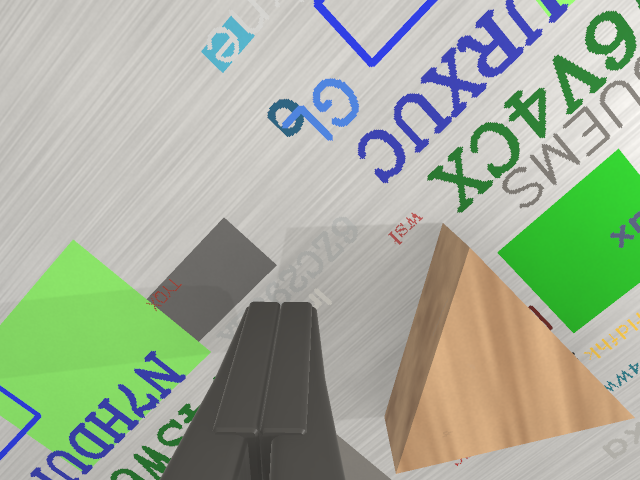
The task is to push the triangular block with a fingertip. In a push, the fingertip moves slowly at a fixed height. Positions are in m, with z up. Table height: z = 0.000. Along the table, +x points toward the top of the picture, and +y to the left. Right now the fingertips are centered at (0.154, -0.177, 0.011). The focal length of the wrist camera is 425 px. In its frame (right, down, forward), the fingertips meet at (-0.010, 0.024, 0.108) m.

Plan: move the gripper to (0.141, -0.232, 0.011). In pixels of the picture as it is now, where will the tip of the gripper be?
(495, 378)

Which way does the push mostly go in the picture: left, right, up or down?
right

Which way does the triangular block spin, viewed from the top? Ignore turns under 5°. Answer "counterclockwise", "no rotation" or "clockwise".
counterclockwise
